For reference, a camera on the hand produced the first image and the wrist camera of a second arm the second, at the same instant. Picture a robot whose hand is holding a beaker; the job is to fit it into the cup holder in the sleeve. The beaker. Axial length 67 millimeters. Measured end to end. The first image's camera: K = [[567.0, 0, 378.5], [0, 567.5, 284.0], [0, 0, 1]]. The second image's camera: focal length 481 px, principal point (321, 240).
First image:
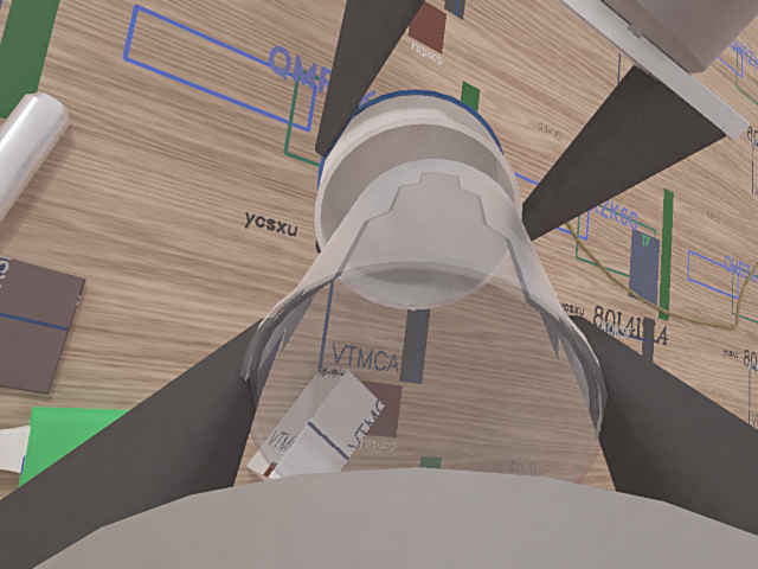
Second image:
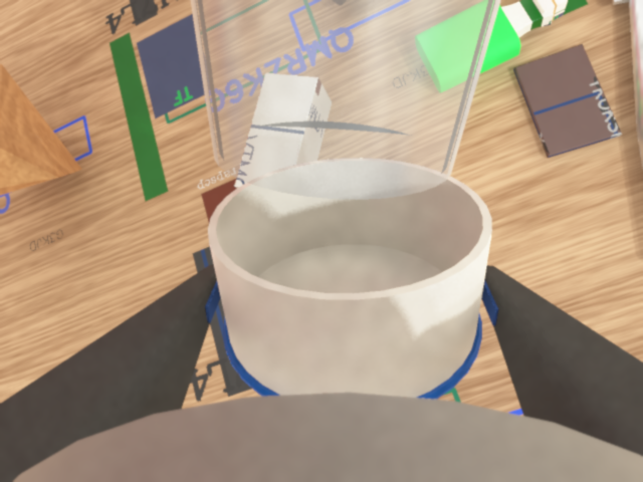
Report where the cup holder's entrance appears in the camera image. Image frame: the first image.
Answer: (418, 222)

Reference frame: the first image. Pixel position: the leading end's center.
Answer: (432, 243)

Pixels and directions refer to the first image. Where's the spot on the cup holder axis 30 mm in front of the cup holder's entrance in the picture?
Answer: (426, 271)

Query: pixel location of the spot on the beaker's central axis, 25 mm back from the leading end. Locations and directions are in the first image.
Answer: (428, 291)

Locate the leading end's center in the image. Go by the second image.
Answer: (333, 153)

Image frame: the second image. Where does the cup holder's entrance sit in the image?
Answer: (347, 211)

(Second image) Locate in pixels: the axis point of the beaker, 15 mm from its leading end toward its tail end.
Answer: (338, 76)

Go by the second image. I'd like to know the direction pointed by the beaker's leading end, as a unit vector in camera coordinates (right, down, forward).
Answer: [-0.05, 0.88, 0.46]

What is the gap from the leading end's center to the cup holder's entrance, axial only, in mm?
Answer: 14

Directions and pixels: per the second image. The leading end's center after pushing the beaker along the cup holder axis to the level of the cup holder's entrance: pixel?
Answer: (335, 216)

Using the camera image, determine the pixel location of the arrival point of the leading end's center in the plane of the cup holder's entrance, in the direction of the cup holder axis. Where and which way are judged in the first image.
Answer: (428, 221)

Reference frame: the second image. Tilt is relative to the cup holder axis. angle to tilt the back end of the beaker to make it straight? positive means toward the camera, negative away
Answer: +5°

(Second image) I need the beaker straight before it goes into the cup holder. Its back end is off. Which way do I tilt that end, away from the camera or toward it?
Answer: Toward the camera.

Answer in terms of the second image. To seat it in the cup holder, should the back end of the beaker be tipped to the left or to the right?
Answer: left

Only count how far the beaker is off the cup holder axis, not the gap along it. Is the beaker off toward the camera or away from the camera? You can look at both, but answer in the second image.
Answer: toward the camera
